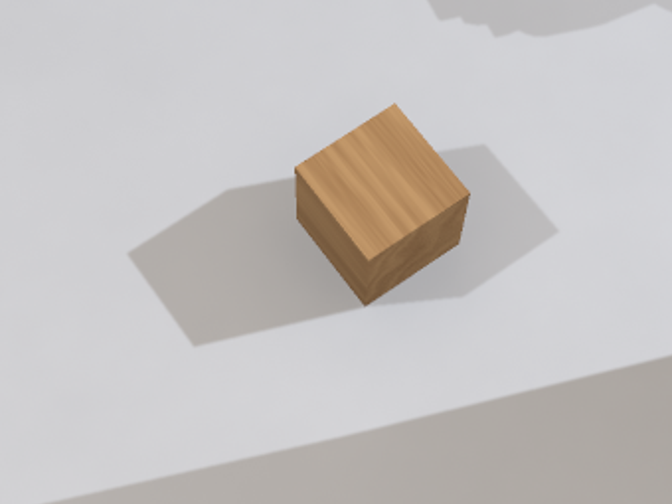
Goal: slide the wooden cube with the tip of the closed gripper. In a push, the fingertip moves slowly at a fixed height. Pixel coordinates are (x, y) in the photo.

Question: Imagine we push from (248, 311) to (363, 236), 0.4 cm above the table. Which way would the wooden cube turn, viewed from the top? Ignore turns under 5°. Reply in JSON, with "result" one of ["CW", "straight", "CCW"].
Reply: {"result": "straight"}
